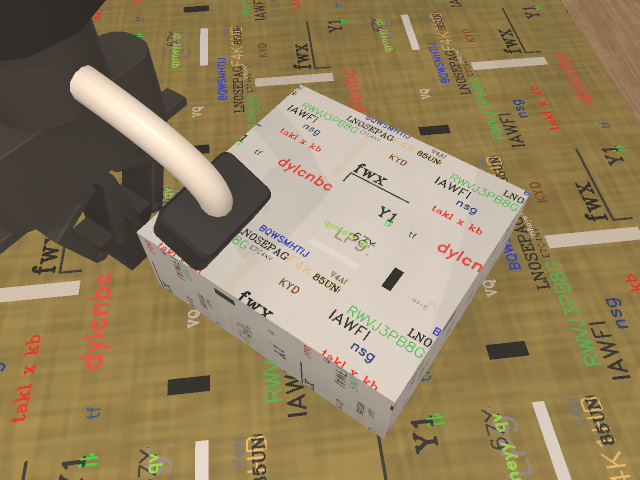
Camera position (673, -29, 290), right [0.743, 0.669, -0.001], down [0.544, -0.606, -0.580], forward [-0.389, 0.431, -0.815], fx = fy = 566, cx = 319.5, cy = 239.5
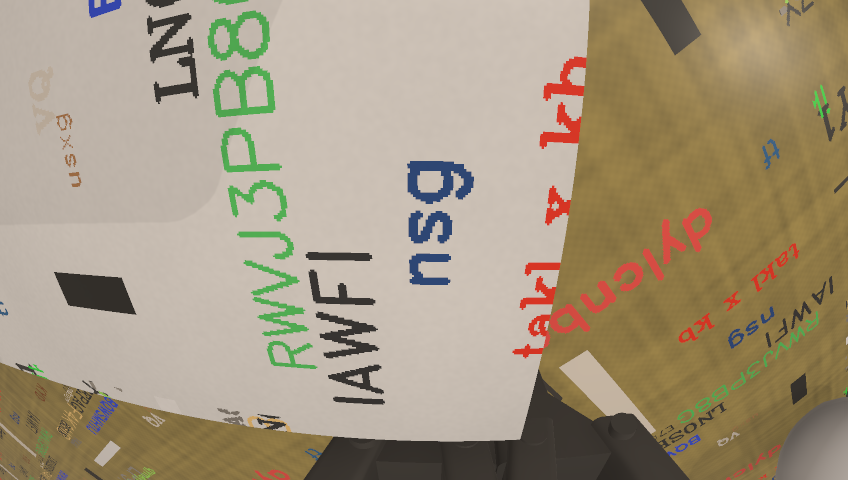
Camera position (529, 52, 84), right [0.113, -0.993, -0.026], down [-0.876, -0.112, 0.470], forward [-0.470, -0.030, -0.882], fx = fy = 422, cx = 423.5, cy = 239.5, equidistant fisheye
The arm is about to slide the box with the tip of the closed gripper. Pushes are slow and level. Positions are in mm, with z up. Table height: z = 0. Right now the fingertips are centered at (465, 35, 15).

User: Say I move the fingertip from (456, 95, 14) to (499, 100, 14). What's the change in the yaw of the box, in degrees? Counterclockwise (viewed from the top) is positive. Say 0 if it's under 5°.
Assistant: 0
